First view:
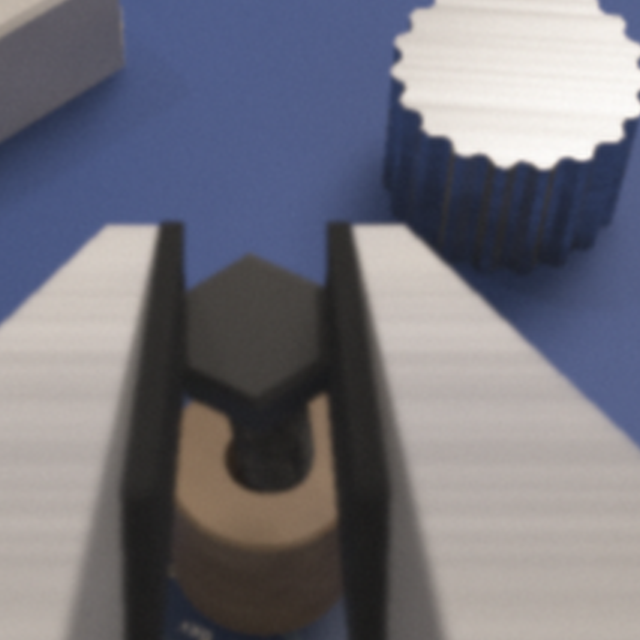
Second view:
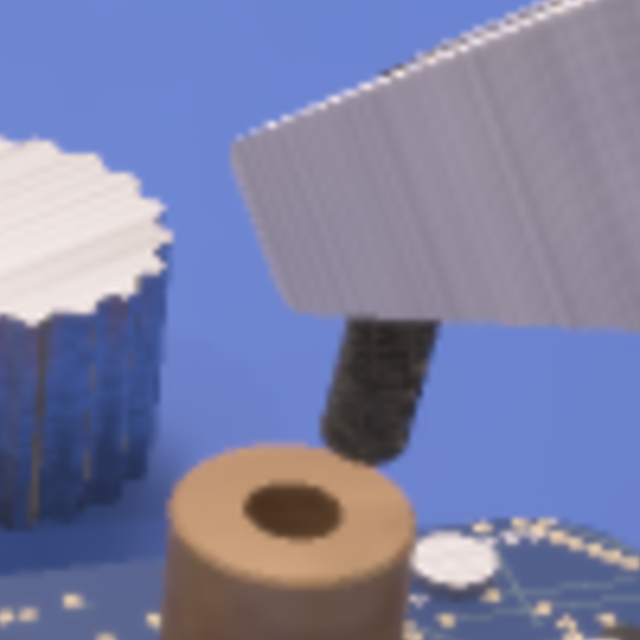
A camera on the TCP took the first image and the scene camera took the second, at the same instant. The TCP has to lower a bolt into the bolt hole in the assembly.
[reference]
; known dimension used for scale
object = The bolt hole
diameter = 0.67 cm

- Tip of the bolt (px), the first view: (277, 457)
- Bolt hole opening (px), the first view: (264, 458)
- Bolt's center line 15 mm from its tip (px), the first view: (264, 391)
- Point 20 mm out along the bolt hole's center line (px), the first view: (265, 322)
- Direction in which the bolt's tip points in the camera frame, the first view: [0.07, 0.39, 0.92]
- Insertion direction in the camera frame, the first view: [0.00, 0.57, 0.82]
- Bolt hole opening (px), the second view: (293, 510)
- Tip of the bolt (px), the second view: (363, 435)
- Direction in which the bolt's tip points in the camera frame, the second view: [-0.10, 0.73, 0.68]
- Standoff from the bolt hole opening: 8 mm
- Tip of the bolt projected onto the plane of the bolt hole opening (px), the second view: (352, 536)
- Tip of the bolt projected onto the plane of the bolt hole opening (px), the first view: (276, 507)

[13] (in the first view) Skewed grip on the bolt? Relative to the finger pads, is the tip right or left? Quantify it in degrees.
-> Right, 3.9 degrees

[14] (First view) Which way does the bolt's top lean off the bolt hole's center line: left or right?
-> Left

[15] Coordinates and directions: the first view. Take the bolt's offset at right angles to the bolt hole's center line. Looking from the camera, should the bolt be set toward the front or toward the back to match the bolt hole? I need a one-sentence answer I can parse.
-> It should be set toward the back.

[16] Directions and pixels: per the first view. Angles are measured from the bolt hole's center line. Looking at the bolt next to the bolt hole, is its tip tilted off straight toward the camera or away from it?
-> Its tip is tilted off away from the camera.

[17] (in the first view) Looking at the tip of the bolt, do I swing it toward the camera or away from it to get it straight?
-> Toward
